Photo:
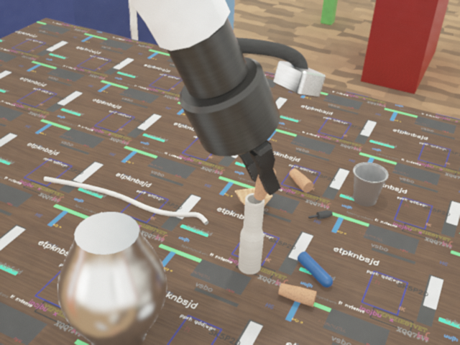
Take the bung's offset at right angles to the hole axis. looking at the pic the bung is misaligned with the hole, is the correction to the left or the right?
to the left
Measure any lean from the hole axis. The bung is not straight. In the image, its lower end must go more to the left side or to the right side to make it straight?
right
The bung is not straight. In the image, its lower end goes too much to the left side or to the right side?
left
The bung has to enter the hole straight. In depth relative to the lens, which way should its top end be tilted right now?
Away from the lens
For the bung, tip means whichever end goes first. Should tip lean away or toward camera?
toward
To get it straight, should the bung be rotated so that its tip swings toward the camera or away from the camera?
Toward the camera
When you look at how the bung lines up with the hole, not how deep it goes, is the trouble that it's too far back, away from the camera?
No
